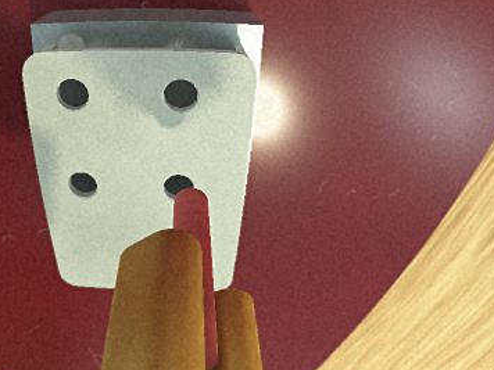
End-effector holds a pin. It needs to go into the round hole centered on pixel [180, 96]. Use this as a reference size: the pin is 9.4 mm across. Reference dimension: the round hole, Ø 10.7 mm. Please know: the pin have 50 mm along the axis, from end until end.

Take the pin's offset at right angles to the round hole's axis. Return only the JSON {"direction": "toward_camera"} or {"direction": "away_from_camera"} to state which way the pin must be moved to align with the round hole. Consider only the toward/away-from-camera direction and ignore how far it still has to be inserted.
{"direction": "toward_camera"}
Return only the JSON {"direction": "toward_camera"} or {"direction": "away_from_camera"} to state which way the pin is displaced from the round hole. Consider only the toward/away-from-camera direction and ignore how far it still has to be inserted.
{"direction": "away_from_camera"}
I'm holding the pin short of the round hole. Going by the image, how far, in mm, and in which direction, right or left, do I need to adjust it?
3.6 mm, left
